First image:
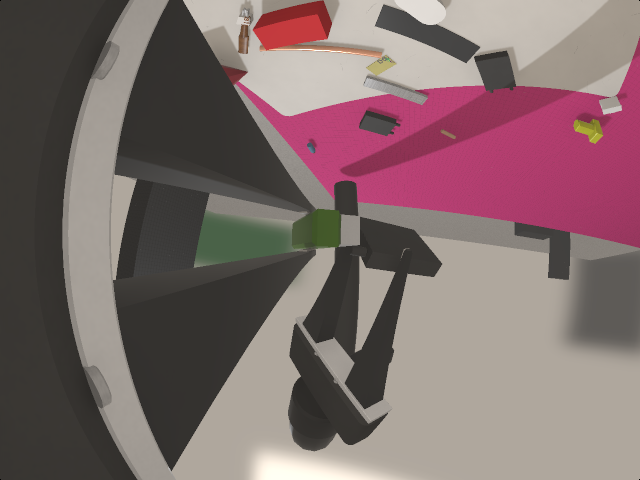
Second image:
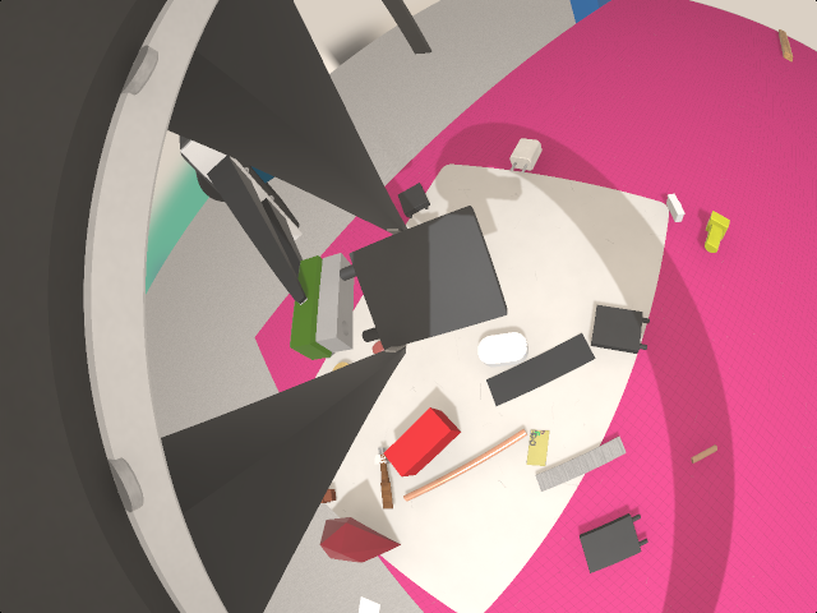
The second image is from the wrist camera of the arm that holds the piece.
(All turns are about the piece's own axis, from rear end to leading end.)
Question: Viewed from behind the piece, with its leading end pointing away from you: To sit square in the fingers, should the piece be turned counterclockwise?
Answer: no

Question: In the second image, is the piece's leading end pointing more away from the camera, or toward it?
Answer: away
